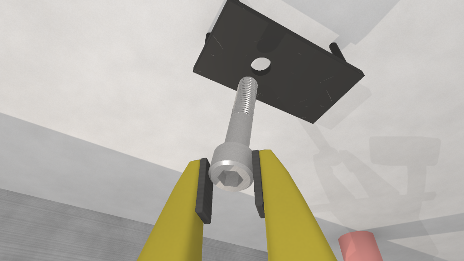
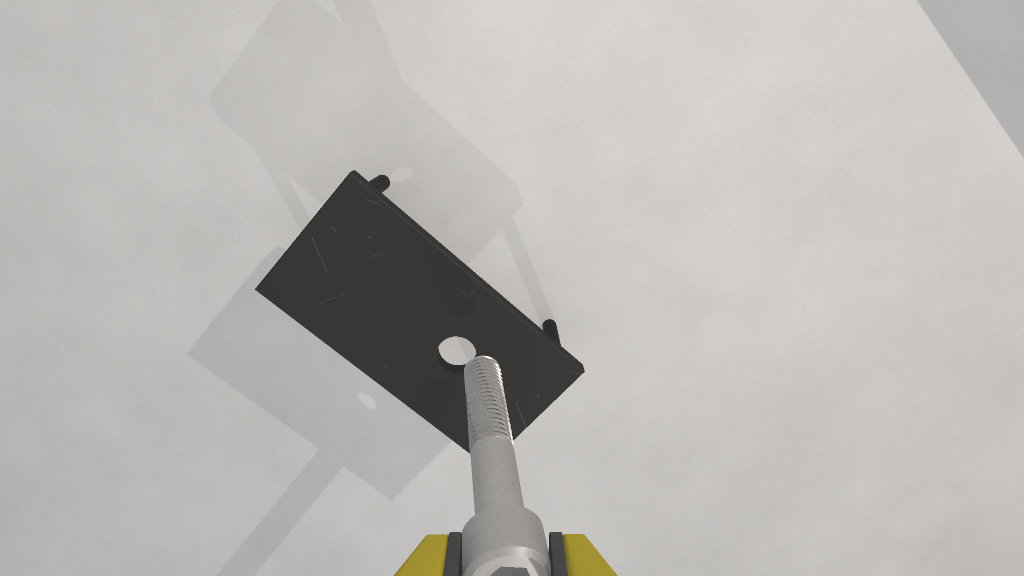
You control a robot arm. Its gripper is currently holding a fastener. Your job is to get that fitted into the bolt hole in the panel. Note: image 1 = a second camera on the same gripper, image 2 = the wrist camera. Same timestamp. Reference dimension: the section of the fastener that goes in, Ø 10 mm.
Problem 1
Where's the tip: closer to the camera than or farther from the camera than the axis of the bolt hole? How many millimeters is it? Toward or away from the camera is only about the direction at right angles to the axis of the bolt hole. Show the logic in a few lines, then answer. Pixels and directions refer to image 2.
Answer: Image 2: tip at x=482, y=370, bolt hole at x=456, y=355
Image 1: tip at x=248, y=84, bolt hole at x=261, y=66
Let g be the gap along the axis, d the offset away from image 2's camera, and s the offset to the right in image 2
s ≈ 7.6 mm
In image 2 it looks 2.7 mm out along the axis: 0.42 g + 0.91 d - 0.05 s = 2.7
In image 1 it looks 7.8 mm out along the axis: 0.55 g - 0.83 d - 0.08 s = 7.8
Solving: g = 12.0 mm, d = -2.2 mm
Final answer: Closer, 2.2 mm
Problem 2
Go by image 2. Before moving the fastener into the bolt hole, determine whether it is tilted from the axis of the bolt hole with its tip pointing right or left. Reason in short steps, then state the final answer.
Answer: Tip at x=482, y=370
50 mm back along its center line: x=500, y=518
If it were straight, that would be at x=471, y=487
The difference has a component of 33.8 px right
At about 5.26 px/mm, that's 33.8 / 5.26 = 6.4 mm
Its rear end leans asin(6.4 / 50) = 7° that way, so its tip points left
Final answer: Left
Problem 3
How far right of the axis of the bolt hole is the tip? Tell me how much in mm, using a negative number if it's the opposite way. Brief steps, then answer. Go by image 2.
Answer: Tip at x=482, y=370, bolt hole at x=456, y=355
Gap along the axis ≈ 12.0 mm
Pushed straight in, it lands at x=483, y=351
Its miss has a component of 26.5 px right
Scale that way ≈ 3.47 px/mm
Offset = 26.5 / 3.47 = 7.6 mm
Final answer: 7.6
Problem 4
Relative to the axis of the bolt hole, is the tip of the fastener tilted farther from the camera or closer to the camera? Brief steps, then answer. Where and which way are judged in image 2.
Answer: Tip at x=482, y=370
50 mm back along its center line: x=500, y=518
If it were straight, that would be at x=471, y=487
The difference has a component of 29.6 px farther from the camera
At about 4.43 px/mm, that's 29.6 / 4.43 = 6.7 mm
Its rear end leans asin(6.7 / 50) = 8° that way, so its tip points closer to the camera
Final answer: Closer
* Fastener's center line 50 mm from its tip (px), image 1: x=235, y=150
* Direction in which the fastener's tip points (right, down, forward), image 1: [0.14, -0.63, 0.77]
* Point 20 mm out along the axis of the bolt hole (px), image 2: x=450, y=387
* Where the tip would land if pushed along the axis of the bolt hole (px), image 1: x=247, y=71
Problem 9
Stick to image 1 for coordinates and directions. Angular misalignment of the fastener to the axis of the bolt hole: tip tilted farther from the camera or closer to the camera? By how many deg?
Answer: Farther, 8°
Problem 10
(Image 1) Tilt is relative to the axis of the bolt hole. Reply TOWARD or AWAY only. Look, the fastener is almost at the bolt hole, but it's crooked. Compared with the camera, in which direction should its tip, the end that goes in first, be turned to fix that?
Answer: TOWARD
